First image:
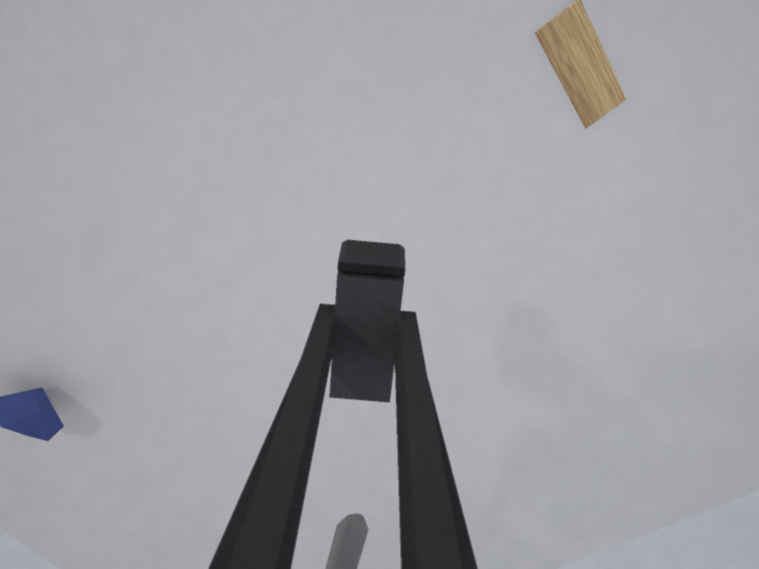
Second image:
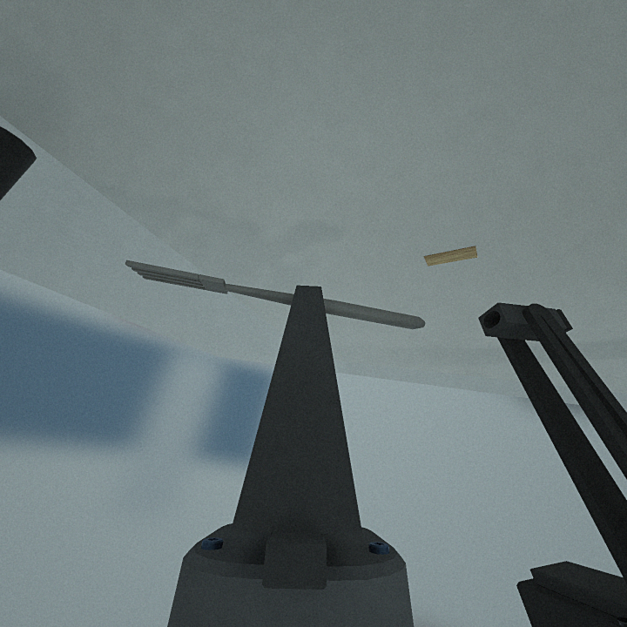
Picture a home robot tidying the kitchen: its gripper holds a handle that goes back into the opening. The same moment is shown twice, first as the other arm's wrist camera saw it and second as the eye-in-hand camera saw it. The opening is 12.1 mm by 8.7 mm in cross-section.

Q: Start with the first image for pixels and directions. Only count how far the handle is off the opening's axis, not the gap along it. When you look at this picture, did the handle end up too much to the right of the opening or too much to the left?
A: right
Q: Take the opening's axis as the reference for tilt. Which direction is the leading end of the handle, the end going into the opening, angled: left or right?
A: right
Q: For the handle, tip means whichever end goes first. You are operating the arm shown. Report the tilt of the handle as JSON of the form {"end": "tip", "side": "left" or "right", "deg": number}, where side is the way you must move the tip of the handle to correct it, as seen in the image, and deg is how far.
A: {"end": "tip", "side": "left", "deg": 8}
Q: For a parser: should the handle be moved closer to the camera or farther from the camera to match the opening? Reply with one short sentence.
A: It should be moved farther from the camera.
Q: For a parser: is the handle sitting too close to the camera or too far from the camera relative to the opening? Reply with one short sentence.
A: It is too close to the camera.
